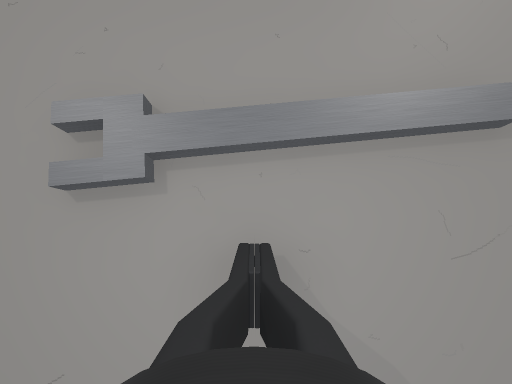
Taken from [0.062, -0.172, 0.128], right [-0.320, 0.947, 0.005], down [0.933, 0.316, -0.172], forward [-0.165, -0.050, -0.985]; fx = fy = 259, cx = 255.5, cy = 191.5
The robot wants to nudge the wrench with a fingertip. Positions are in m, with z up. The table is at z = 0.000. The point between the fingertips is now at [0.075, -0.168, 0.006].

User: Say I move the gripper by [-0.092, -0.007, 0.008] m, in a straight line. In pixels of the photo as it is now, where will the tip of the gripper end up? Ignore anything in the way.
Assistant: [301, 78]

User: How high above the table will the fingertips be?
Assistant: 0.014 m

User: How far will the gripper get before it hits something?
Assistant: About 0.060 m

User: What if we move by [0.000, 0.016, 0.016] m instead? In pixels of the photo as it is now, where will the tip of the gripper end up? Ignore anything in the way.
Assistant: [293, 285]

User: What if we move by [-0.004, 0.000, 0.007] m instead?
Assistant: [257, 258]
